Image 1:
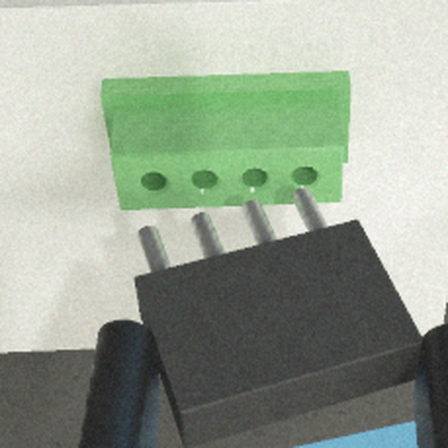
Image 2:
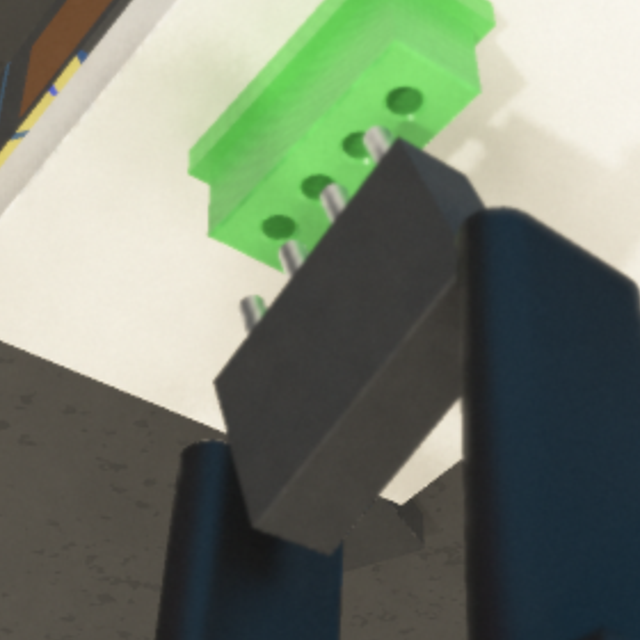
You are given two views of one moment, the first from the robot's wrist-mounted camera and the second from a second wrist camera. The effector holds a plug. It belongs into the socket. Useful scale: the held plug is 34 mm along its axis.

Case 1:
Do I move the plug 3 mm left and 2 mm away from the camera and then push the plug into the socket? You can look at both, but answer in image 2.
No. That move goes the wrong way. Tilt the plug's rear end 12 degrees left and 13 degrees away from the camera, pivoting on its leading end. Move the plug 3 mm right and 2 mm away from the camera. Then guide it straight in.
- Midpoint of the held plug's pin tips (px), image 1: (225, 213)
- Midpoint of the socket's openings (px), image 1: (229, 180)
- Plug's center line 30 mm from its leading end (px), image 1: (294, 370)
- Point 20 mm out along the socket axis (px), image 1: (230, 275)
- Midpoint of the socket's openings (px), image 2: (339, 169)
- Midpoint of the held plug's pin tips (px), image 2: (313, 224)
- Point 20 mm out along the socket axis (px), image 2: (345, 297)
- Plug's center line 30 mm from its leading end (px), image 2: (383, 389)
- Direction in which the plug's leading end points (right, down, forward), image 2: [-0.27, -0.53, 0.80]
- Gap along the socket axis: 11 mm
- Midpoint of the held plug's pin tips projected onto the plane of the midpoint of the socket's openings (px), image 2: (311, 157)
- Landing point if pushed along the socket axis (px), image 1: (225, 164)
